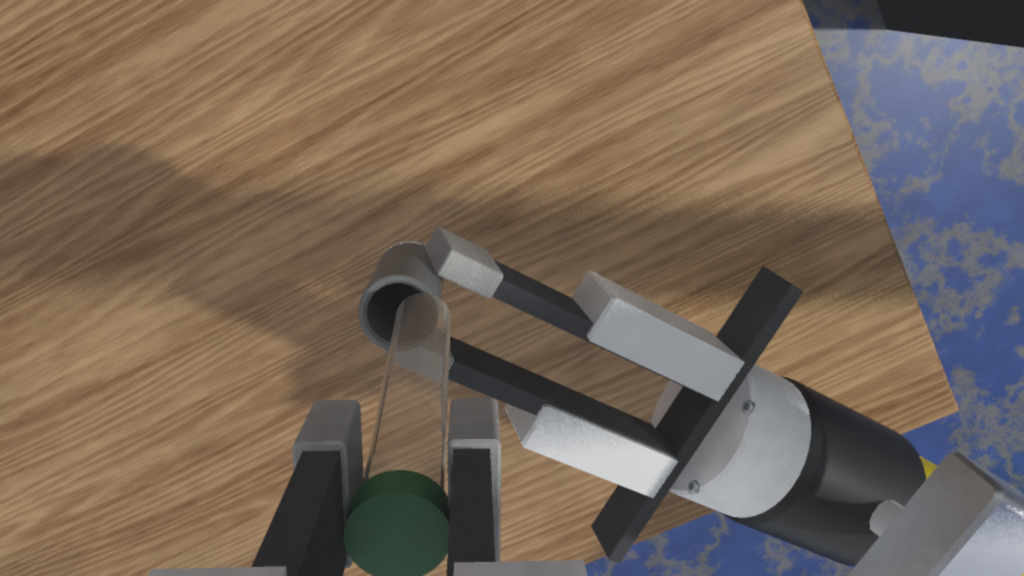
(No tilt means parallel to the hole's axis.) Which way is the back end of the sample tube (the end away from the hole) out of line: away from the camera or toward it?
Away from the camera
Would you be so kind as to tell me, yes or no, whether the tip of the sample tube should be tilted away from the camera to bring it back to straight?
Yes
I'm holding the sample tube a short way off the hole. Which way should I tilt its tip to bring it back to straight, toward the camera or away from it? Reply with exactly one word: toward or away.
away
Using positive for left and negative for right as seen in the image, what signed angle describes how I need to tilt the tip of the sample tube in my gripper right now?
-2°
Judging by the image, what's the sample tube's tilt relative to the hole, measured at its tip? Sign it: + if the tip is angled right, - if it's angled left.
-2°
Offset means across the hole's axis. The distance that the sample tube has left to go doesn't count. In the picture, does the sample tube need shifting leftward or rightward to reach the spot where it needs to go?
It needs shifting leftward.
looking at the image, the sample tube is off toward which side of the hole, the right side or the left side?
the right side
